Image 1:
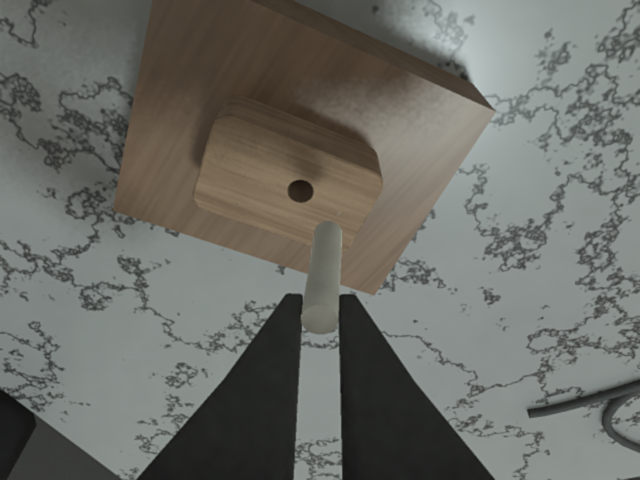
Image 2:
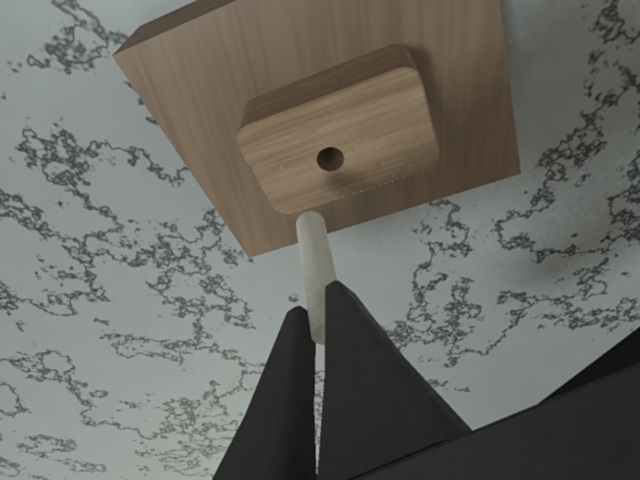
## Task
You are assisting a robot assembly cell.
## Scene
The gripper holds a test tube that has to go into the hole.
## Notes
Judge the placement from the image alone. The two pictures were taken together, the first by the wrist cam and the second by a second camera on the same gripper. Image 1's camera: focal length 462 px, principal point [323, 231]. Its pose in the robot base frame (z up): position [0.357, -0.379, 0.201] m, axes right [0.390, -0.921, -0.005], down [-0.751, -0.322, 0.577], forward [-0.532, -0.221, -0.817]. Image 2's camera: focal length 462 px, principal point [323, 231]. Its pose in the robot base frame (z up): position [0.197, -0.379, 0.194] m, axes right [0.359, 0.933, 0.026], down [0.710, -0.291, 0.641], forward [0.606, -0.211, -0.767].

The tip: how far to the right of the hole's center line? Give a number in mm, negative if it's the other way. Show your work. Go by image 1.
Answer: Tip at [328, 232], hole at [300, 191]
Gap along the axis ≈ 25.3 mm
Pushed straight in, it lands at [328, 191]
Its miss has a component of 27.6 px to the right
Scale that way ≈ 2.76 px/mm
Offset = 27.6 / 2.76 = 10.0 mm
Answer: 10.0
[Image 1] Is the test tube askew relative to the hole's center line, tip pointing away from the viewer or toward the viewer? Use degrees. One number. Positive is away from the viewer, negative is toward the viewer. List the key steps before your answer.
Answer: Tip at [328, 232]
30 mm back along its center line: [322, 288]
If it were straight, that would be at [328, 297]
The difference has a component of 8.4 px toward the viewer
At about 2.83 px/mm, that's 8.4 / 2.83 = 3.0 mm
Its rear end leans asin(3.0 / 30) = 6° that way, so its tip points away from the viewer
Answer: 6
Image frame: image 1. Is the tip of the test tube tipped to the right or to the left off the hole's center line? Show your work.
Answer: Tip at [328, 232]
30 mm back along its center line: [322, 288]
If it were straight, that would be at [328, 297]
The difference has a component of 6.6 px to the left
At about 3.81 px/mm, that's 6.6 / 3.81 = 1.7 mm
Its rear end leans asin(1.7 / 30) = 3° that way, so its tip points to the right
Answer: right
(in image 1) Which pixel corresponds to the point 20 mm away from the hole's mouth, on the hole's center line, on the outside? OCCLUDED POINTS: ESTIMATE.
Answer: [297, 222]
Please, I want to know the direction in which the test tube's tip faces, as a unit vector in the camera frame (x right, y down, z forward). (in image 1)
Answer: [0.06, -0.49, 0.87]
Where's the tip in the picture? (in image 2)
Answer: [309, 221]
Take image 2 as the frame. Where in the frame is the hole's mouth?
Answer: [330, 159]
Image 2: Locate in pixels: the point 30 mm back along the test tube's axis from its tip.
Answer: [322, 294]
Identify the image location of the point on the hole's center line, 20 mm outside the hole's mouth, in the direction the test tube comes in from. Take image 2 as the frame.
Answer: [332, 192]
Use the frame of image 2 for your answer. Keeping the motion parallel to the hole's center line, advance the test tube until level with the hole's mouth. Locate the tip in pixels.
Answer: [309, 176]
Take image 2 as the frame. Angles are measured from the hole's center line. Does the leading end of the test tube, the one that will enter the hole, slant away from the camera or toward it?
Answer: toward
